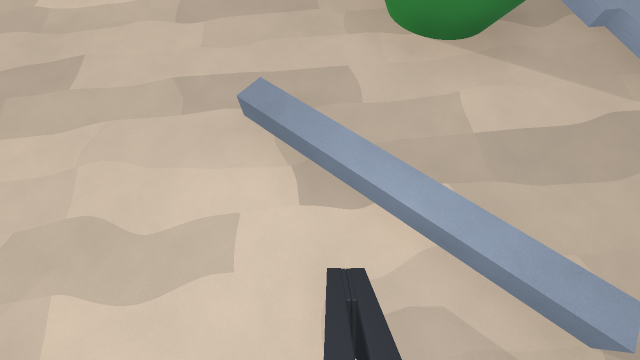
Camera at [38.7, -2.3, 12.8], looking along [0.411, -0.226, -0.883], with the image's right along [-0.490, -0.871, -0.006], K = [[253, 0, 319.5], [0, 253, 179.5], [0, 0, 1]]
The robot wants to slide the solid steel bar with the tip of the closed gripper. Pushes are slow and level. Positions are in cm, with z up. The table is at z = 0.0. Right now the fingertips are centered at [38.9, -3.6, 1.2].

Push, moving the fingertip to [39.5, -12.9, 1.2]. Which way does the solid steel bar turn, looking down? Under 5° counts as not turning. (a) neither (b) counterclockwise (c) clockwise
b
